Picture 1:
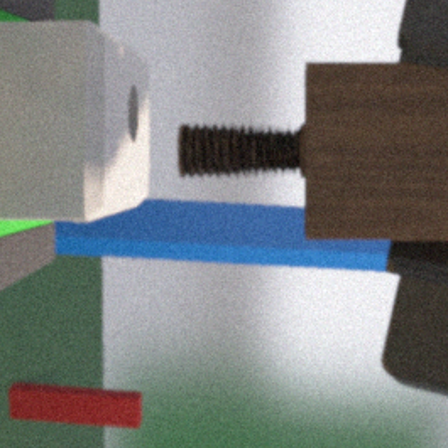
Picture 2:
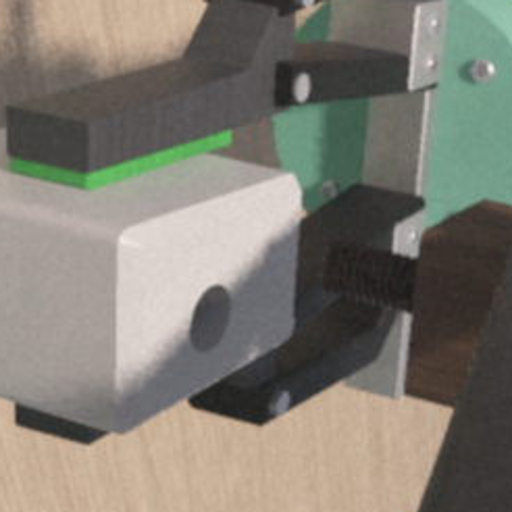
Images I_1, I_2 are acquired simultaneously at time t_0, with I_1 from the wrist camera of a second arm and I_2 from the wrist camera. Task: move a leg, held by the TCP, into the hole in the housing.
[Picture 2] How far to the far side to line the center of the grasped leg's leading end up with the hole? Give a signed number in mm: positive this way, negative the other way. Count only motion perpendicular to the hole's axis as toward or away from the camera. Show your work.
Picture 2: tip at (332, 265), hole at (210, 318)
Picture 1: tip at (180, 150), hole at (133, 113)
Let g be the gap along the axis, d the offset away from picture 2's camera, and s the offset downward in picture 2
s ≈ -11.2 mm
In picture 2 it looks 13.7 mm out along the axis: 0.86 g + 0.5 d + 0.02 s = 13.7
In picture 1 it looks 6.5 mm out along the axis: 0.98 g - 0.16 d + 0.08 s = 6.5
Solving: g = 9.4 mm, d = 11.6 mm
Answer: -11.6
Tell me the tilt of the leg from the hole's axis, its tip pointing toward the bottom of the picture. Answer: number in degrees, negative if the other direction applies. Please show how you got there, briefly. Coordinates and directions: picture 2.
Tip at (332, 265)
20 mm back along its center line: (464, 298)
If it were straight, that would be at (464, 298)
The difference has a component of 0.0 px toward the bottom of the picture
At about 7.39 px/mm, that's 0.0 / 7.39 = 0.0 mm
Its tail end leans asin(0.0 / 20) = 0° that way
Answer: 0
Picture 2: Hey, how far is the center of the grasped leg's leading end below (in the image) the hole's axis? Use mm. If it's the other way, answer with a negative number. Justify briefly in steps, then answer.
Tip at (332, 265), hole at (210, 318)
Gap along the axis ≈ 9.4 mm
Pushed straight in, it lands at (273, 250)
Its miss has a component of 82.1 px toward the top of the picture
Scale that way ≈ 7.33 px/mm
Offset = 82.1 / 7.33 = 11.2 mm
Answer: -11.2
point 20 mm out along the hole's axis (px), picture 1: (260, 113)
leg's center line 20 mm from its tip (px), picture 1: (324, 150)
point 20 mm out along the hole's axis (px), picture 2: (346, 356)
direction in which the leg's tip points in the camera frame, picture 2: [-0.94, -0.24, 0.25]
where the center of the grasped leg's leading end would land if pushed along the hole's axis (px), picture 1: (114, 150)
